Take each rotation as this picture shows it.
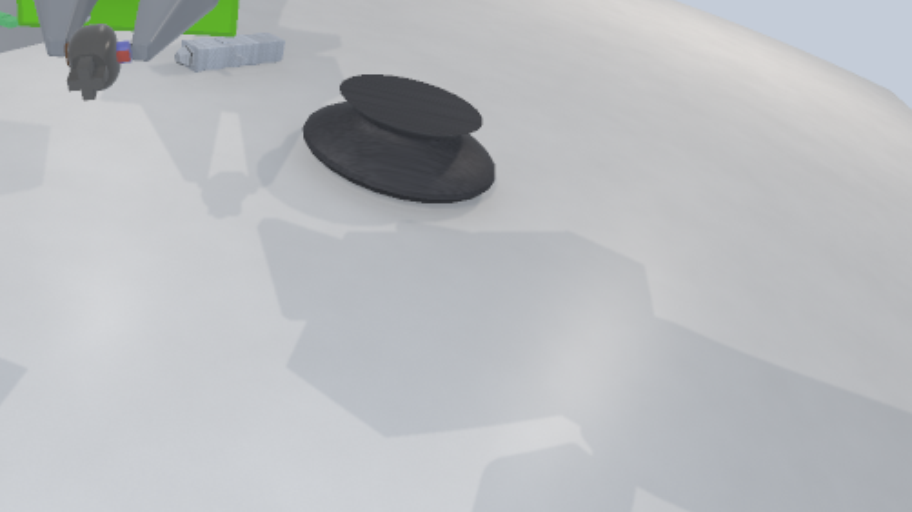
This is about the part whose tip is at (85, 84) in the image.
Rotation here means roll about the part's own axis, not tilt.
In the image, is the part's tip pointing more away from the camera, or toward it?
Toward
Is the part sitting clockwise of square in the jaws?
No
